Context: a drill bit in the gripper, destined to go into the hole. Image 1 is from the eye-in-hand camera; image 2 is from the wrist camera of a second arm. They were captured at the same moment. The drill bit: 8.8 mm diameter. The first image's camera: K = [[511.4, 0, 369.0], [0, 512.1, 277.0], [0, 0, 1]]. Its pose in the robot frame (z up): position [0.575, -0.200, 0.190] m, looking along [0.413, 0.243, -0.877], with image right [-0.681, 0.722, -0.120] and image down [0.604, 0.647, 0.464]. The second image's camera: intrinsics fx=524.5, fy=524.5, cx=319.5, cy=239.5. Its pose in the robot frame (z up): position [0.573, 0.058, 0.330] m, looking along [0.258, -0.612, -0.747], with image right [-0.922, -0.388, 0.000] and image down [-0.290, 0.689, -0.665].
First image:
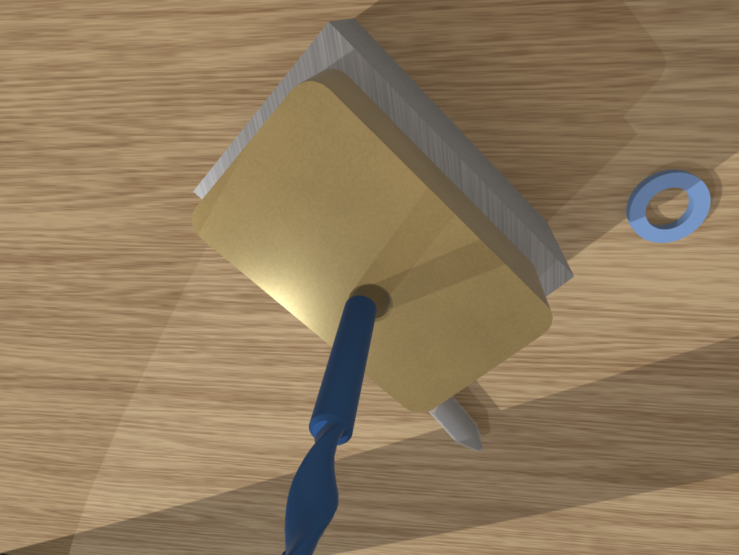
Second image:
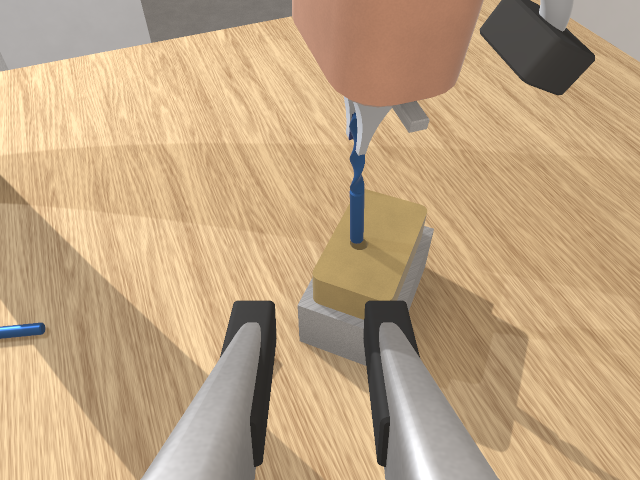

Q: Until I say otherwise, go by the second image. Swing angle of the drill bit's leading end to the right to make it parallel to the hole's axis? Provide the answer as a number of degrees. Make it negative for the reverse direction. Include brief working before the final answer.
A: Leading end at (356, 239)
50 mm back along its center line: (357, 183)
If it were straight, that would be at (361, 182)
The difference has a component of 4.0 px to the left
At about 1.71 px/mm, that's 4.0 / 1.71 = 2.3 mm
Its back end leans asin(2.3 / 50) = 3° that way, so its leading end points to the right
=> -3
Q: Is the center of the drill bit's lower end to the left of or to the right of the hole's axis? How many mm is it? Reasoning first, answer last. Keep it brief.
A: Leading end at (356, 239), hole at (359, 243)
Gap along the axis ≈ 1.3 mm
Pushed straight in, it lands at (356, 240)
Its miss has a component of 2.7 px to the left
Scale that way ≈ 1.52 px/mm
Offset = 2.7 / 1.52 = 1.8 mm
=> Left, 1.8 mm
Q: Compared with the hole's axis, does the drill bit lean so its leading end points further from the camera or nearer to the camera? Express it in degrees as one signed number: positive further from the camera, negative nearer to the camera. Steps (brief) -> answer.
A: If it were straight, the drill bit would be seen about 42° from end-on
It's seen about 41° from end-on
Its back end leans 42 - 41 = 1° nearer to the camera, so its leading end points further from the camera
=> 1
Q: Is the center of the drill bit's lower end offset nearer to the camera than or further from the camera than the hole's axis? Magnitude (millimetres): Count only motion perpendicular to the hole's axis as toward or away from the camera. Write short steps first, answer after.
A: The second image: leading end at (356, 239), hole at (359, 243)
The first image: leading end at (361, 307), hole at (370, 303)
Let g be the gap along the axis, d the offset away from the second image's camera, and s the offset to the right in the second image
s ≈ -1.8 mm
In the second image it looks 2.2 mm out along the axis: 0.66 g + 0.75 d = 2.2
In the first image it looks -2.3 mm across the axis (right is positive): -0.96 d + 0.27 s = -2.3
Solving: g = 1.2 mm, d = 1.9 mm
=> Further, 1.9 mm
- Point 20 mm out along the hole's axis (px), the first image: (360, 345)
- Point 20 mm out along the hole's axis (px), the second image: (361, 222)
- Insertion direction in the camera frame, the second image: [0.00, 0.66, 0.75]
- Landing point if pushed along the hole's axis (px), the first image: (361, 305)
